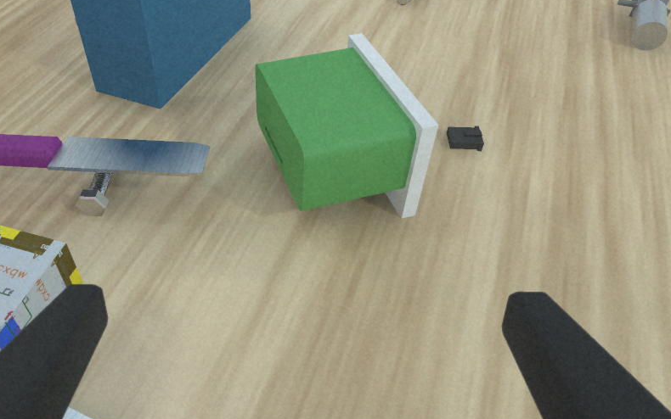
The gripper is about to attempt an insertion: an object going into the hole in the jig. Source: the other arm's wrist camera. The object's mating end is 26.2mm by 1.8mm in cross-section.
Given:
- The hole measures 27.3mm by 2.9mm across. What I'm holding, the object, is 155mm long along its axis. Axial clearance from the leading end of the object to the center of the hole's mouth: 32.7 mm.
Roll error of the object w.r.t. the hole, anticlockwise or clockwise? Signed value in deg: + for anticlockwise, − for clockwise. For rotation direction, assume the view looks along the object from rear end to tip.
8
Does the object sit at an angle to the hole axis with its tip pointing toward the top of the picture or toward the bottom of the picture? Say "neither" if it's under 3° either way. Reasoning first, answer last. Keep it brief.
Tip at (206, 159)
50 mm back along its center line: (96, 154)
If it were straight, that would be at (93, 182)
The difference has a component of 27.5 px toward the top of the picture
At about 2.3 px/mm, that's 27.5 / 2.3 = 12.0 mm
Its rear end leans asin(12.0 / 50) = 14° that way, so its tip points toward the bottom of the picture
Final answer: down
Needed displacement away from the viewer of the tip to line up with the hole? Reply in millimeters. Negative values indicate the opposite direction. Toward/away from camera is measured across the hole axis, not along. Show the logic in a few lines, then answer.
Tip at (206, 159), hole at (273, 144)
Gap along the axis ≈ 32.7 mm
Pushed straight in, it lands at (276, 145)
Its miss has a component of 2.5 px toward the viewer
Scale that way ≈ 0.49 px/mm
Offset = 2.5 / 0.49 = 5.1 mm
Final answer: 5.1
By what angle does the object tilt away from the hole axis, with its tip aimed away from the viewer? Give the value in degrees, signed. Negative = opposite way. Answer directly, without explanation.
-16
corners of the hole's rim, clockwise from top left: (265, 125), (282, 160), (282, 165), (265, 130)
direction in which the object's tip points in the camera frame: [1.00, 0.06, -0.06]
